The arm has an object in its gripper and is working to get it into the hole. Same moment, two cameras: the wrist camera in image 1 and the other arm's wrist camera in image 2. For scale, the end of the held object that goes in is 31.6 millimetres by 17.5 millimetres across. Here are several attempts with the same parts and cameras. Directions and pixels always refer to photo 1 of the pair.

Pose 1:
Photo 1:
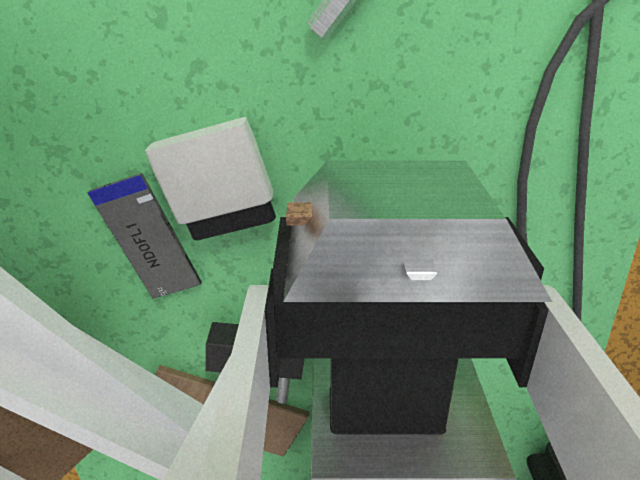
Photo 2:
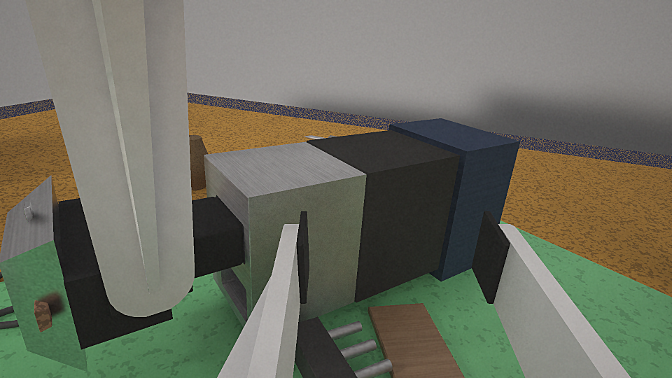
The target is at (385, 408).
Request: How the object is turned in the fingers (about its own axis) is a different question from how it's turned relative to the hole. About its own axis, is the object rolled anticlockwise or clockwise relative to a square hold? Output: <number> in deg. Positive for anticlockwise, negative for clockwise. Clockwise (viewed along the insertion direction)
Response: 0.0
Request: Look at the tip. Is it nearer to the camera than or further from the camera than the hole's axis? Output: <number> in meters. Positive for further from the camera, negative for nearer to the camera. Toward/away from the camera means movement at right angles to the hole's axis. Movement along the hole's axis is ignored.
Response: 0.000

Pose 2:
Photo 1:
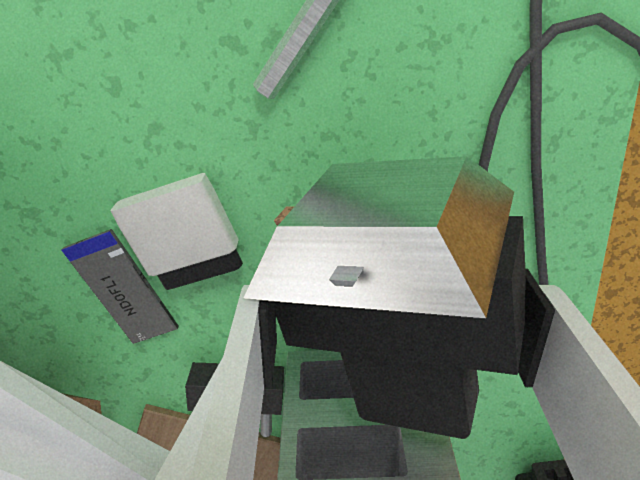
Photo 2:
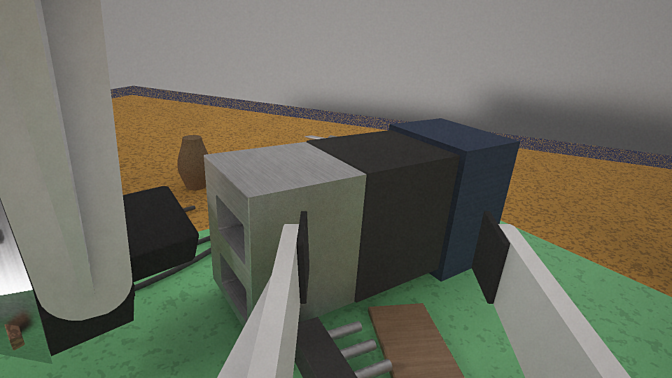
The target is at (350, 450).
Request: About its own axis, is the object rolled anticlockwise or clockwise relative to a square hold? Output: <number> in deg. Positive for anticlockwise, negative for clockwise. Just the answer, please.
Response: -23.8
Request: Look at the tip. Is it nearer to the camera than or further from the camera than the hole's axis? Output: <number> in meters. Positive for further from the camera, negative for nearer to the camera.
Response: 0.005

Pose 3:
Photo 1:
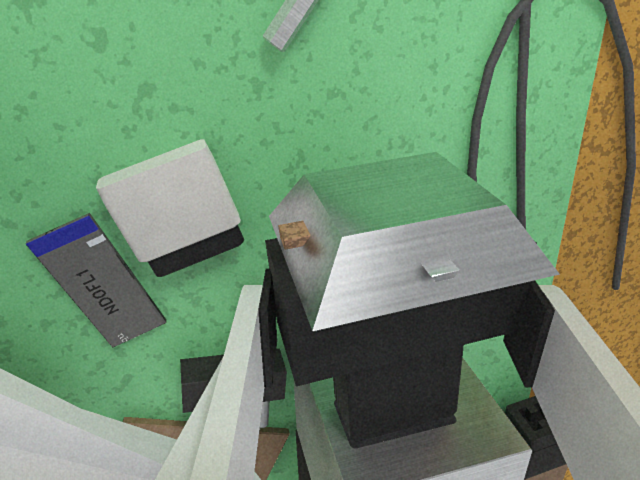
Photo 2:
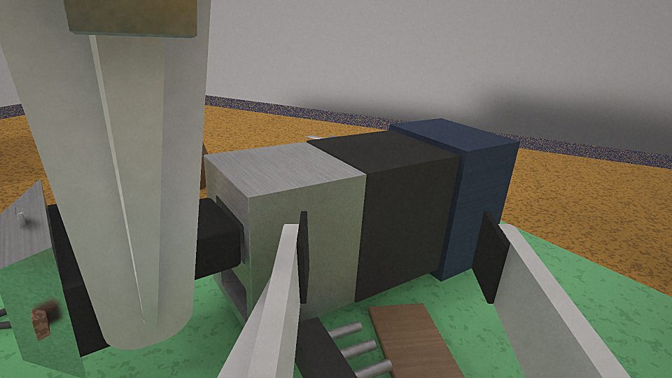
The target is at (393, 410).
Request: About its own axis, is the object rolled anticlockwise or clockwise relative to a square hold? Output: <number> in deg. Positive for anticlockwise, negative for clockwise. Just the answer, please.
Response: 14.7
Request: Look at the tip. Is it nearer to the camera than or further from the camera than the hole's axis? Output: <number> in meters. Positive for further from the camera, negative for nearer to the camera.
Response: 0.000

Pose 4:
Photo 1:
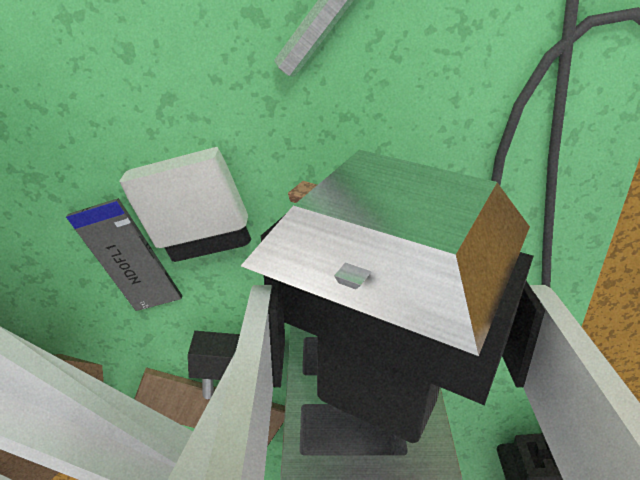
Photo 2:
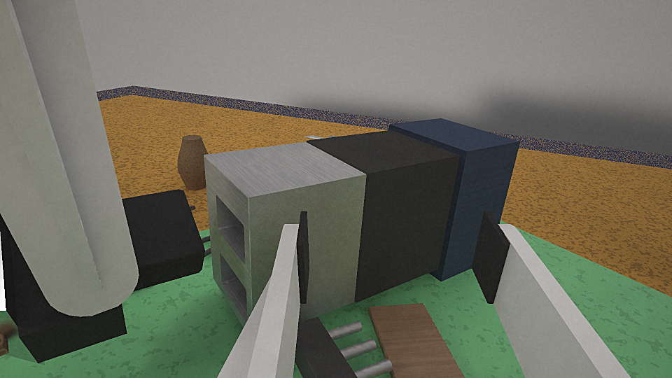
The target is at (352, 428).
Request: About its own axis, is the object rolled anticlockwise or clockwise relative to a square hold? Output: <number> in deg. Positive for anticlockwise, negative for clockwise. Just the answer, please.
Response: -29.3
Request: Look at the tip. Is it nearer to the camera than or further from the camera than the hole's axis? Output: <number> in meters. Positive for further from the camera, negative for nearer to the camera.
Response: 0.002

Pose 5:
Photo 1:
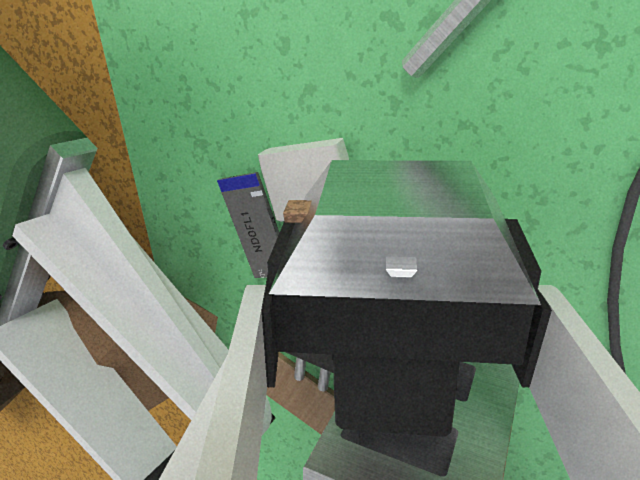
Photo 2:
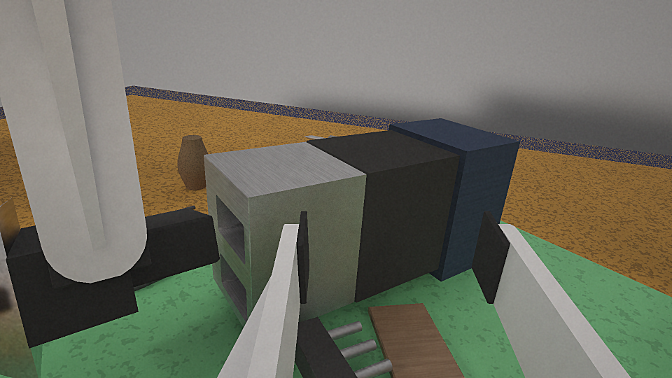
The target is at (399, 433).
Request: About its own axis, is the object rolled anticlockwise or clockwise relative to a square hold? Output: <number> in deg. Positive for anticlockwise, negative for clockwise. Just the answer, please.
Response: -7.3
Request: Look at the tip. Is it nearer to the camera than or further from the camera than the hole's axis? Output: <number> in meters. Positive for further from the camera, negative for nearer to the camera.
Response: -0.002
